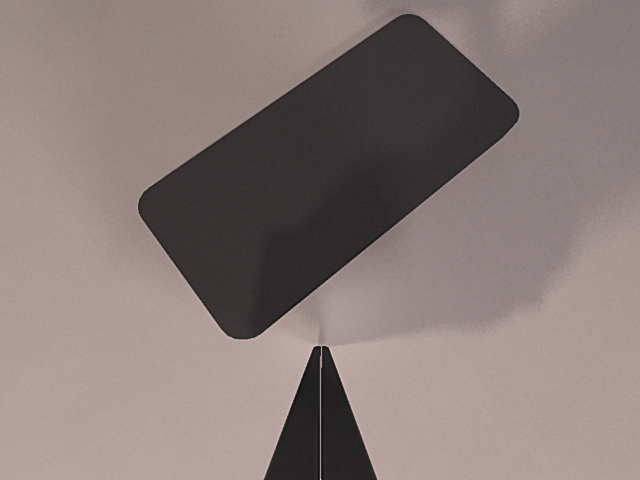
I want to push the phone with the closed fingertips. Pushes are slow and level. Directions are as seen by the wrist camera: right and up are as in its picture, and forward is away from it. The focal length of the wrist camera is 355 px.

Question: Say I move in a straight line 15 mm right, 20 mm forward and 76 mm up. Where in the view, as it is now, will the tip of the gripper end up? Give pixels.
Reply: [354, 161]

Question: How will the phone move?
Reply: It slides along with almost no turn.

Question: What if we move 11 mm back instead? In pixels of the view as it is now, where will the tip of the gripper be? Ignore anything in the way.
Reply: [321, 361]
